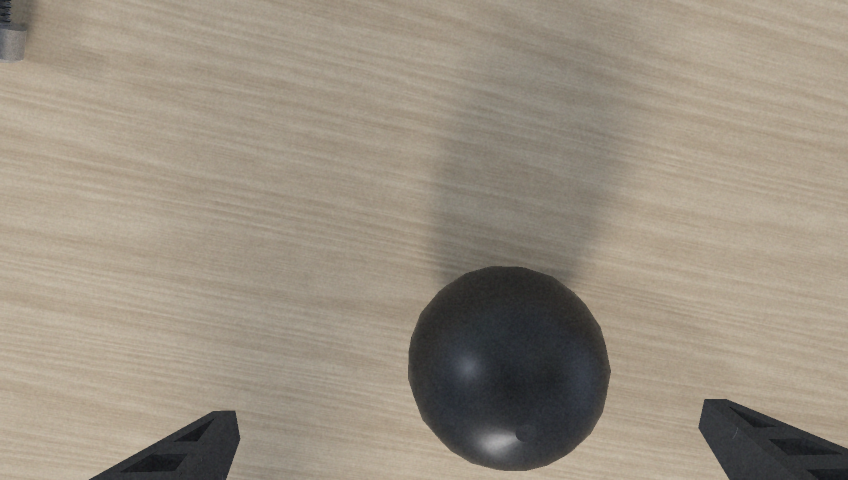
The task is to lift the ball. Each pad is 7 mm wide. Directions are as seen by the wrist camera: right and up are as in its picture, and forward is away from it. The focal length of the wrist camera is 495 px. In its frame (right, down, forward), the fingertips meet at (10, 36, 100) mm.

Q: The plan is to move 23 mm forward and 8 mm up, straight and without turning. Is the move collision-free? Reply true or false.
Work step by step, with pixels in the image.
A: Path of the gripper's tip: (470, 419) to (460, 352)
Height above the table: 80 mm to 55 mm
Nothing is in the way.
Answer: true

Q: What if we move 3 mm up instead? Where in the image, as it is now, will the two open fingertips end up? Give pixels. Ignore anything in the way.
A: (237, 408) and (701, 397)

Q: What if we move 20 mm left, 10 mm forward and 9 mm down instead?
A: (167, 446) and (588, 436)

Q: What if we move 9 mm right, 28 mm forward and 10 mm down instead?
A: (314, 424) and (676, 416)

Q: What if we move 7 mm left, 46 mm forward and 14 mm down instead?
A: (271, 413) and (589, 405)
